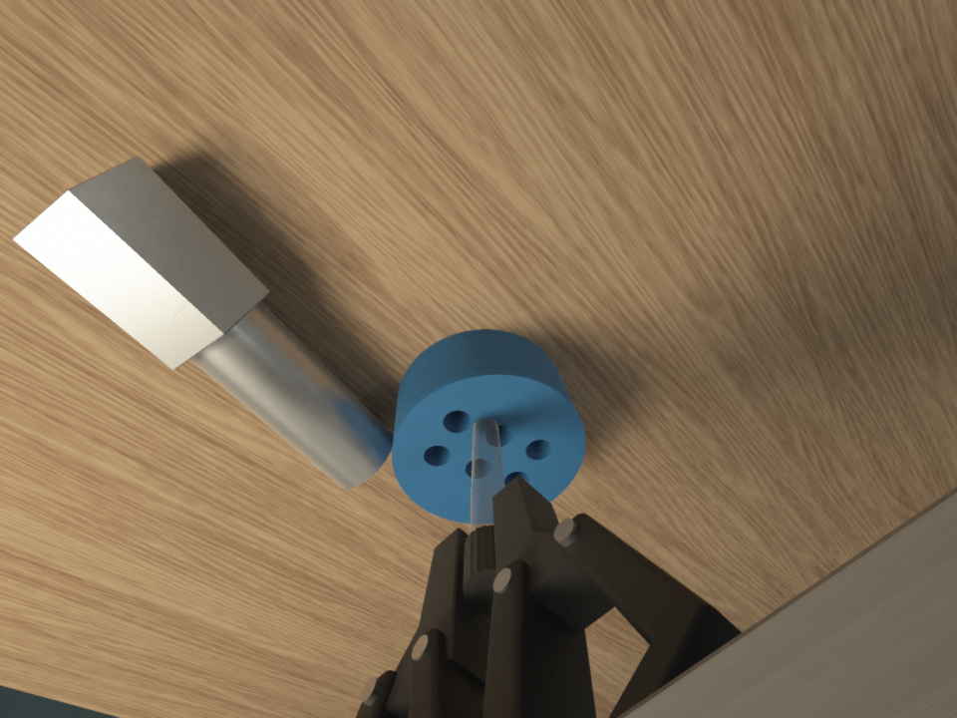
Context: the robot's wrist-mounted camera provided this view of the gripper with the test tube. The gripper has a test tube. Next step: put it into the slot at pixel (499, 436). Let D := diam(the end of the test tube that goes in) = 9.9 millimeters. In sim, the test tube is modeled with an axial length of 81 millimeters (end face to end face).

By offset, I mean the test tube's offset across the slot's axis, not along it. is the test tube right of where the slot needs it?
no
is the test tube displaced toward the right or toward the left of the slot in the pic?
toward the left
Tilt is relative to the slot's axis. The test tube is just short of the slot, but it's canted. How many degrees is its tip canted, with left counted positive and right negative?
-3°
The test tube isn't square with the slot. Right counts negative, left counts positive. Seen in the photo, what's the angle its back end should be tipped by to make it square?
-3°
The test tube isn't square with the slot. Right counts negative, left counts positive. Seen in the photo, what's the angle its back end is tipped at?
3°
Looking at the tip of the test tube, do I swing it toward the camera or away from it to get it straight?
Toward
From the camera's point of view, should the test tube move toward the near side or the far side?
Toward the far side.
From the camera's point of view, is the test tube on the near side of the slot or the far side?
The near side.
